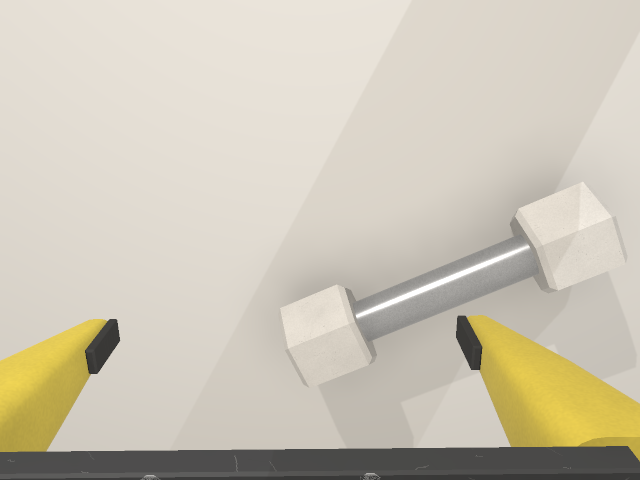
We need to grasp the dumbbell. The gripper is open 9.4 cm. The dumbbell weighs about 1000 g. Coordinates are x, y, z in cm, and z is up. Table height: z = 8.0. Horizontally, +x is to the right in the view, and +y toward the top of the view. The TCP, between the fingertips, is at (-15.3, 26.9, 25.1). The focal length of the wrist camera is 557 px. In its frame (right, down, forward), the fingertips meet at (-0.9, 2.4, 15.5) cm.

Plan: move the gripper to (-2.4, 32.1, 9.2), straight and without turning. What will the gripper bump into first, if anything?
Nothing

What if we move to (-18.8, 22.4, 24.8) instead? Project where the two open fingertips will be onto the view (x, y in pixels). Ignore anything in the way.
(26, 452) and (327, 449)

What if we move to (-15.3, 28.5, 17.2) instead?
(181, 200) and (414, 198)
